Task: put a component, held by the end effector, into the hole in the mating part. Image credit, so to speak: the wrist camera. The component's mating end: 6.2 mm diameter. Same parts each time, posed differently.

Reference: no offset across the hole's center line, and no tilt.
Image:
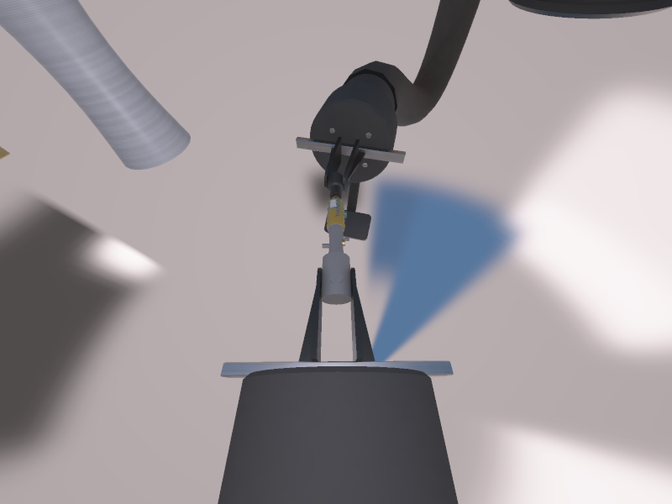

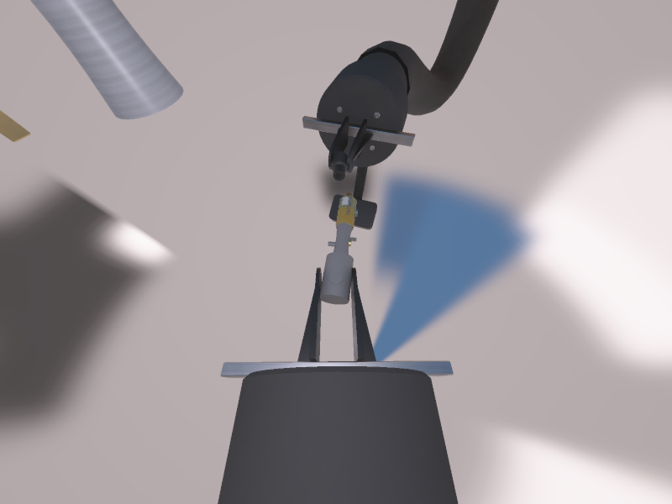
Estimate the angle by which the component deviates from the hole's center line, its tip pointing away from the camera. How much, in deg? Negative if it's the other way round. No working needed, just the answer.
-2
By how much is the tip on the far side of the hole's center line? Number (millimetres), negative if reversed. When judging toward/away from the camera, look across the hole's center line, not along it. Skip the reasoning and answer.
8.1
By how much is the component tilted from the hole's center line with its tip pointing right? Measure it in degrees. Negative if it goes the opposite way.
5
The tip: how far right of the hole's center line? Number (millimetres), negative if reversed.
8.5
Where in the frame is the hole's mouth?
(339, 175)

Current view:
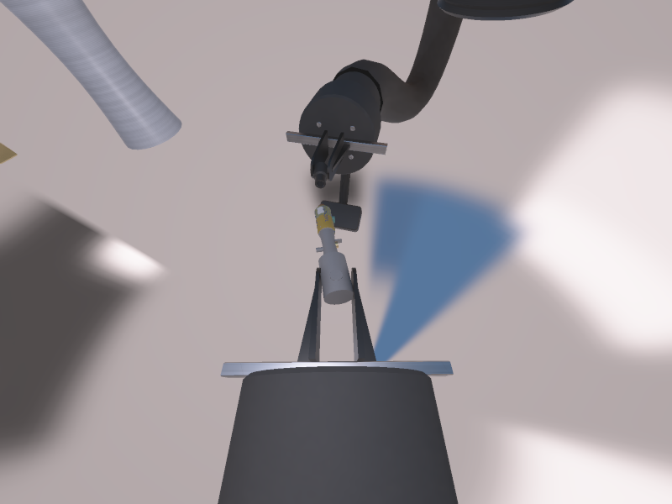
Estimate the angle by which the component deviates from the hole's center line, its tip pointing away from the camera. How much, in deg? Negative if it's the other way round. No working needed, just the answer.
8
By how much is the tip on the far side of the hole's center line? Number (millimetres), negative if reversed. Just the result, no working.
3.2
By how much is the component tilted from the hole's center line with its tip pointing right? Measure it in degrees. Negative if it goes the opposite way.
-8
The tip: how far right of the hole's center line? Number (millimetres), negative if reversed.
2.0
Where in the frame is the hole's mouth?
(320, 184)

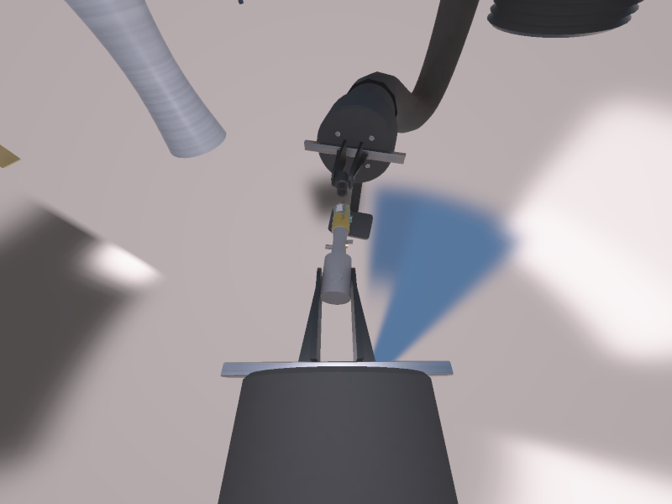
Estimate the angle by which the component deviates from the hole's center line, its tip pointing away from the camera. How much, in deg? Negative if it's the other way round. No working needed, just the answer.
3
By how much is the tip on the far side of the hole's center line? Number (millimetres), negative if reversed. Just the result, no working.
-2.3
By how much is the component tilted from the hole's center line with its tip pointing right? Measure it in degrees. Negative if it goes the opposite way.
4
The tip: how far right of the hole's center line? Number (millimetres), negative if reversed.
0.1
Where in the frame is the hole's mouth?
(342, 192)

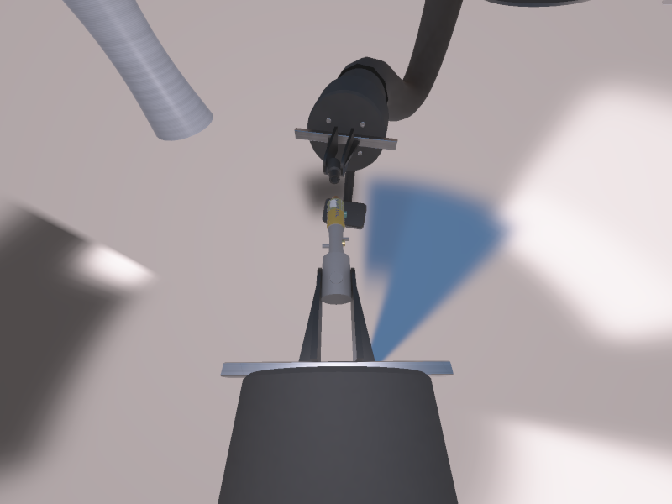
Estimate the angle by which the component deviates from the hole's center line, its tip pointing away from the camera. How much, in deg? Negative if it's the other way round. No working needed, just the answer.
0
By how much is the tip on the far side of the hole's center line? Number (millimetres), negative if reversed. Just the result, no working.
-1.4
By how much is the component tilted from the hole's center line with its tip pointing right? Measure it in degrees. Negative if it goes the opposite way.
2
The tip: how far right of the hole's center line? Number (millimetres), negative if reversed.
0.0
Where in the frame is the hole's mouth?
(334, 179)

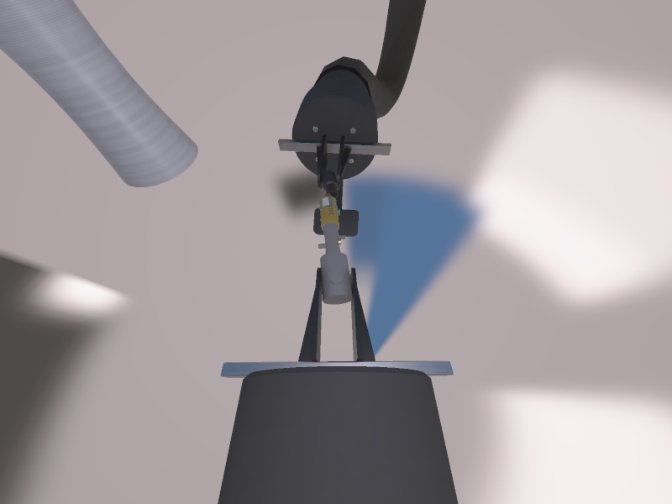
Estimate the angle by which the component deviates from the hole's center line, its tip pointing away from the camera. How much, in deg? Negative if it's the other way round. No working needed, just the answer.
-2
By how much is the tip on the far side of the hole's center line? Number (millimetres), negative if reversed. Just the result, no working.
-0.8
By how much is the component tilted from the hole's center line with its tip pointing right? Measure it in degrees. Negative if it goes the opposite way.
5
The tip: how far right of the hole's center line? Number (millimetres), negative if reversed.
-4.2
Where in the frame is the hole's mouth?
(332, 194)

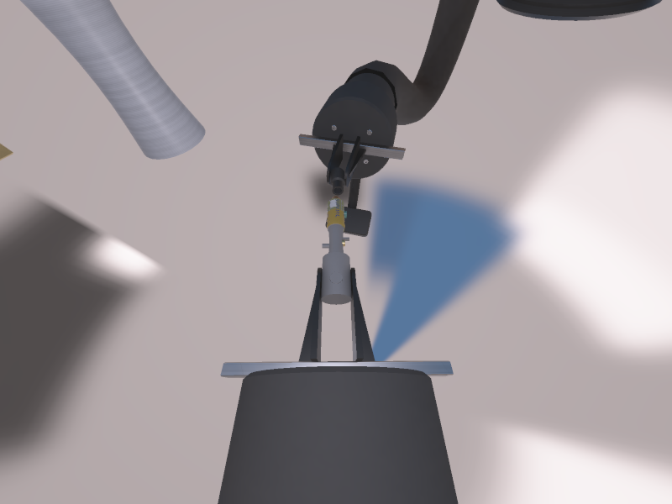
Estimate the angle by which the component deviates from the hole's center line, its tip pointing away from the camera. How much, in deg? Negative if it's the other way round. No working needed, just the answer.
0
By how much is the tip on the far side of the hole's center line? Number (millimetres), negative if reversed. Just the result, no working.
-1.7
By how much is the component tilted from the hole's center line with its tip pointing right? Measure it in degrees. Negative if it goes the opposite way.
0
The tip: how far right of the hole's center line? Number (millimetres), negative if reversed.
-1.7
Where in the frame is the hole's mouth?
(337, 190)

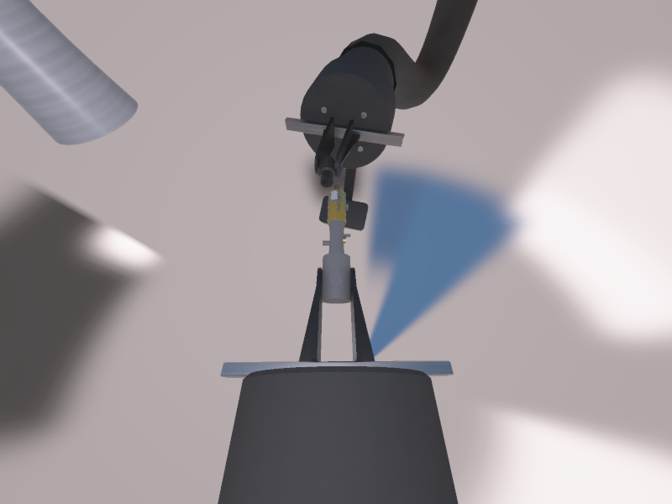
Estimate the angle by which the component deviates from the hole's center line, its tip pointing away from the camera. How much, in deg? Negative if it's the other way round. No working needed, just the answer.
-8
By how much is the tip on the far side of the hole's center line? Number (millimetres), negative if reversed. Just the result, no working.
3.7
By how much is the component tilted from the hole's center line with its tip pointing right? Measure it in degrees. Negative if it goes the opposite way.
1
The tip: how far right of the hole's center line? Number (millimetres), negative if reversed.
7.6
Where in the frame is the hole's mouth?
(326, 182)
